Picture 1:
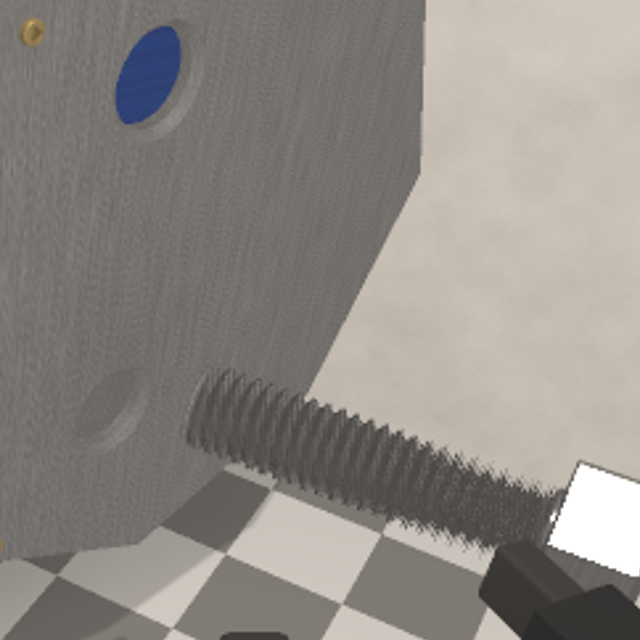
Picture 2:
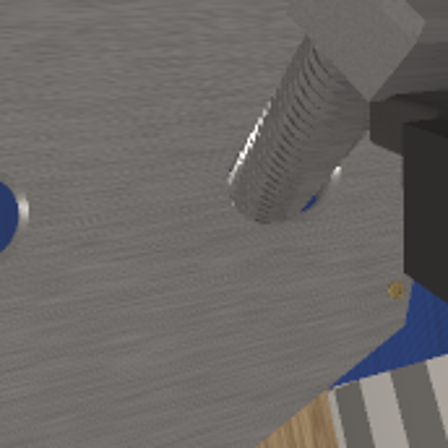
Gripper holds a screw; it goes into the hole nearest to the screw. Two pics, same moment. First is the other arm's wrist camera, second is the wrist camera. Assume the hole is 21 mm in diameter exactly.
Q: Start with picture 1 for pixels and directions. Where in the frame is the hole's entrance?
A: [113, 411]
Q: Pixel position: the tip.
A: [198, 403]
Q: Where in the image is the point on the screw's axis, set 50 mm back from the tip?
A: [417, 484]
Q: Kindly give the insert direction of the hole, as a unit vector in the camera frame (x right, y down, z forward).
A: [-0.65, -0.53, 0.54]
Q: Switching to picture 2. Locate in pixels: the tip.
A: [267, 185]
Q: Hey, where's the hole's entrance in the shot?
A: [299, 174]
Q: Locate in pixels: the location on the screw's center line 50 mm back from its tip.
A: [335, 88]
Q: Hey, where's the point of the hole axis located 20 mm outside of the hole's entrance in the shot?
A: [327, 174]
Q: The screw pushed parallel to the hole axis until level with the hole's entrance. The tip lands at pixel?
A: [236, 185]
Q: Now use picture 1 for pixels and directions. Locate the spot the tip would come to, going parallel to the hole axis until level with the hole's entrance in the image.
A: [120, 348]
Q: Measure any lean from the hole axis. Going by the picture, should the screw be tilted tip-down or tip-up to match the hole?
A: tip-up
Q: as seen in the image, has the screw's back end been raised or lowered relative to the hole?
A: it's been raised.
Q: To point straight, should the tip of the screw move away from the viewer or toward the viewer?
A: away
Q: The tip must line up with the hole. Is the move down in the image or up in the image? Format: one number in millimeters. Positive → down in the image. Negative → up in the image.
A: 13
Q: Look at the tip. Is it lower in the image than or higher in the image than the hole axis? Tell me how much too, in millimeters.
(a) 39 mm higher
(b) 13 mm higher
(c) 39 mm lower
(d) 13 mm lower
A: b
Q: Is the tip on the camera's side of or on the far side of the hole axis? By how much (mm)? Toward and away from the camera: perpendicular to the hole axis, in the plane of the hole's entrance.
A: camera's side, 13 mm
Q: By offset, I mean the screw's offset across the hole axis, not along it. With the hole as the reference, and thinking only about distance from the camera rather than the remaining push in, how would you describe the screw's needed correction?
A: Further from the camera
